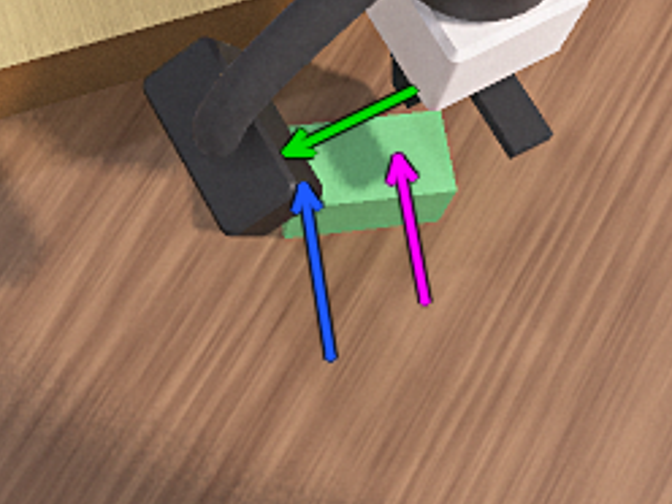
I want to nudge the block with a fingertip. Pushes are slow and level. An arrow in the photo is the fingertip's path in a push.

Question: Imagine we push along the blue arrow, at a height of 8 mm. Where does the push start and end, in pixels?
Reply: From (330, 357) to (303, 186)

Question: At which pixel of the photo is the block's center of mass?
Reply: (360, 175)

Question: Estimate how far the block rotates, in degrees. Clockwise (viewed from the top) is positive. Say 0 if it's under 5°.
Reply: 44
